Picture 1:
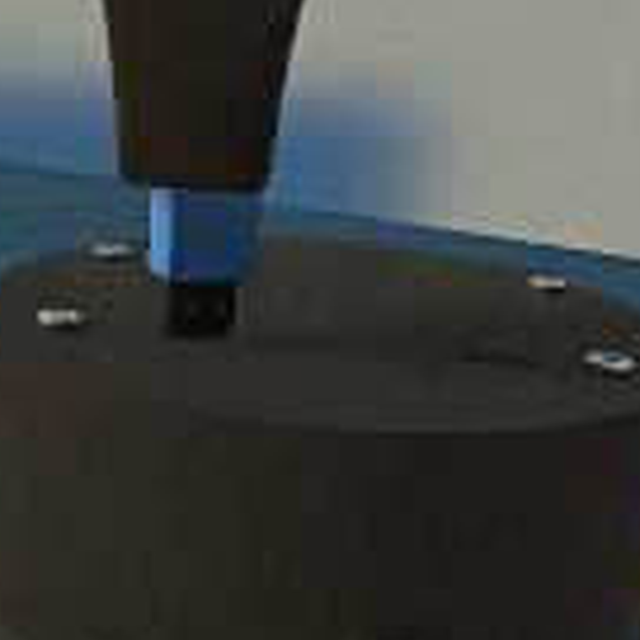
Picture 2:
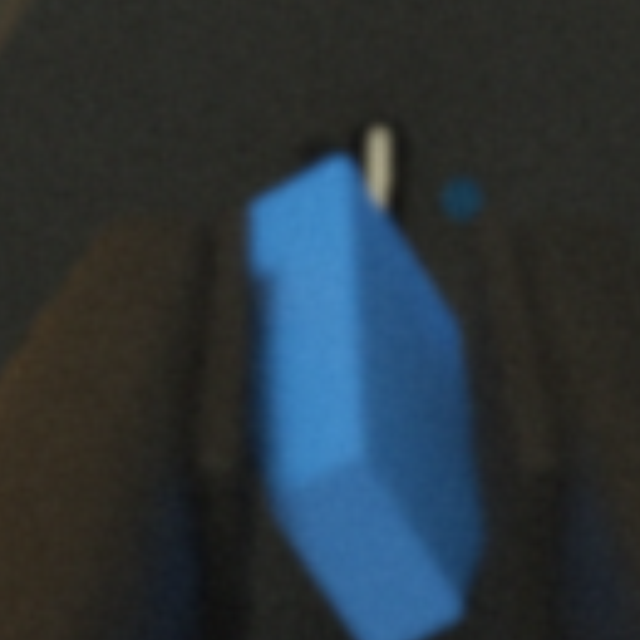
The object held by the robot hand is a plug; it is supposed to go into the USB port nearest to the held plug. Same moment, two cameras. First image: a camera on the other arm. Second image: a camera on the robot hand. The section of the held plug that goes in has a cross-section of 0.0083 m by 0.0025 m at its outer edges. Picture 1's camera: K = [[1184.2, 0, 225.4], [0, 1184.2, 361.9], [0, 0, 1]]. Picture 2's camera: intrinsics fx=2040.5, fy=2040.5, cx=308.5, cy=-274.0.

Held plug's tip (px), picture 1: (199,334)
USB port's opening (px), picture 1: (199,336)
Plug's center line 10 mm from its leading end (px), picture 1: (204,247)
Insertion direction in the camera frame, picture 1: [-0.06, 0.95, 0.30]
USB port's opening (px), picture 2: (378,197)
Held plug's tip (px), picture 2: (350,203)
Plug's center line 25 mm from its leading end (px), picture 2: (363,481)
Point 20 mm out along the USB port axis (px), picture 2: (394,404)
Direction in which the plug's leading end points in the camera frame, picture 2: [0.00, -0.21, 0.98]
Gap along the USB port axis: 1 mm
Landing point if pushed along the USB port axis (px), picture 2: (350,198)
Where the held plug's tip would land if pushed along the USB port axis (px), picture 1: (199,340)

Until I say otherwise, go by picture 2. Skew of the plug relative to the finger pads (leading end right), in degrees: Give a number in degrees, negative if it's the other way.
0

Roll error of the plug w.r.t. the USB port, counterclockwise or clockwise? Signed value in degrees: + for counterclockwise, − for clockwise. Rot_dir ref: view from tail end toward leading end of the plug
31

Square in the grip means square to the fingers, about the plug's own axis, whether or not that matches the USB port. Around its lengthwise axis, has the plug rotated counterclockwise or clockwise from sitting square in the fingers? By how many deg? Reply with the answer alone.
Counterclockwise, 31°
